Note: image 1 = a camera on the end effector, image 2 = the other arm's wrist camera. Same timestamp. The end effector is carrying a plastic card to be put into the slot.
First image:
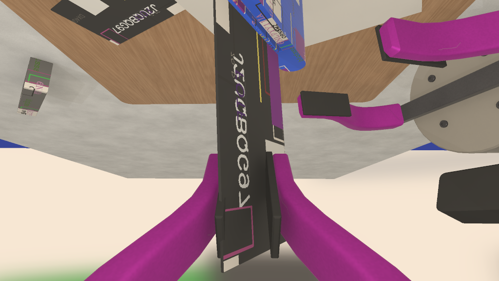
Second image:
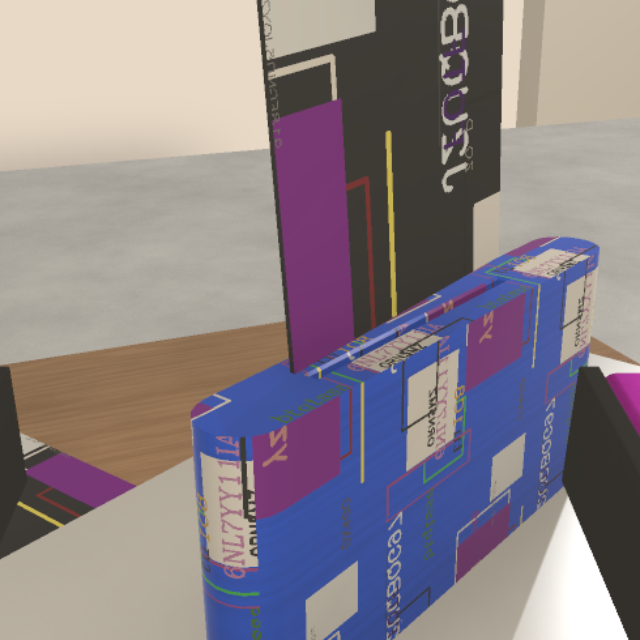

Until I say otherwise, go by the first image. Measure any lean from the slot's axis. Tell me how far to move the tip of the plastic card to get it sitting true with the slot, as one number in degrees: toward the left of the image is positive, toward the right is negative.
-3°
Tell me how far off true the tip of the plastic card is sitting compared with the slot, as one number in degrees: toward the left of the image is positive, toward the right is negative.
3°
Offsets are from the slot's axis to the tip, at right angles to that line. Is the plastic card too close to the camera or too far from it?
Too far
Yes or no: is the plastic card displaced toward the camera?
No
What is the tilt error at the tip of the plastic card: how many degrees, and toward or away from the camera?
4° toward the camera
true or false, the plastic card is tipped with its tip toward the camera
true
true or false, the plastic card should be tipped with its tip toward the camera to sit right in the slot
false
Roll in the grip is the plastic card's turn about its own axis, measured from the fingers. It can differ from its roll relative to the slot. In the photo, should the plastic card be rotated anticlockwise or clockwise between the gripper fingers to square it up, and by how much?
It should be rotated 28° clockwise between the fingers.
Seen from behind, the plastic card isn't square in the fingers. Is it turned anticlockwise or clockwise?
anticlockwise
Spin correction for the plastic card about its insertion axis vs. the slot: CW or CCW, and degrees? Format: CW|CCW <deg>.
CCW 3
